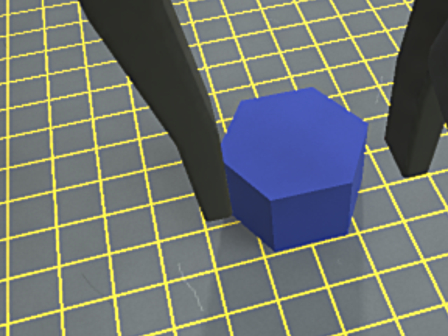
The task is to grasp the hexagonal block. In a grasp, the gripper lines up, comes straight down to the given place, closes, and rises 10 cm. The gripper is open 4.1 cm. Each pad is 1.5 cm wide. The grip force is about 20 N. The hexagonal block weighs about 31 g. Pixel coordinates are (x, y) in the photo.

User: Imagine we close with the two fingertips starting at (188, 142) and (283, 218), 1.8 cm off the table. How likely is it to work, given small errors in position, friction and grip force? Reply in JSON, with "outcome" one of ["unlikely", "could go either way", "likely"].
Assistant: {"outcome": "could go either way"}
